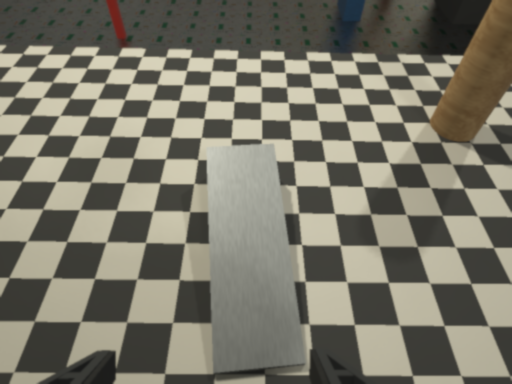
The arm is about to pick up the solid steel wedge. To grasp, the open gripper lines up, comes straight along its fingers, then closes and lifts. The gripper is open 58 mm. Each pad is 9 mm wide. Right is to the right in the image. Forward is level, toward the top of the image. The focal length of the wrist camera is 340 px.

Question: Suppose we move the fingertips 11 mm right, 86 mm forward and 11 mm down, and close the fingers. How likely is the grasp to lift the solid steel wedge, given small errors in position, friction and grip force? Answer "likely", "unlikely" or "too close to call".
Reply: too close to call
